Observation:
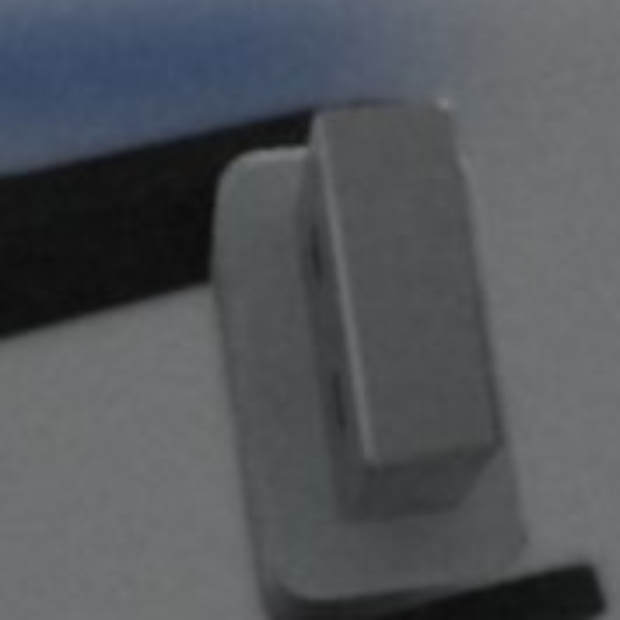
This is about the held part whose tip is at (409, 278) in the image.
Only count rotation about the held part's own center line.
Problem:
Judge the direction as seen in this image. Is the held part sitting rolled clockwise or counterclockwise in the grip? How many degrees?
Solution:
clockwise, 10.0°
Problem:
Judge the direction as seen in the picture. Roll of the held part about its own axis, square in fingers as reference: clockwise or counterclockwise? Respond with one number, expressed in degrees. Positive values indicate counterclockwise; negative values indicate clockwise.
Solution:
-10.0
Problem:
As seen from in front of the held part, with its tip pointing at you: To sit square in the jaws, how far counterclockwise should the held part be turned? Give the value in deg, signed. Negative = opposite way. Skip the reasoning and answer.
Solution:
10.0
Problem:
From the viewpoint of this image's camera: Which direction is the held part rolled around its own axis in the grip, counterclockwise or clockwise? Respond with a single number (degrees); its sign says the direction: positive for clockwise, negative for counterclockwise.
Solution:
10.0
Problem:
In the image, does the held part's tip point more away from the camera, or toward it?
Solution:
toward
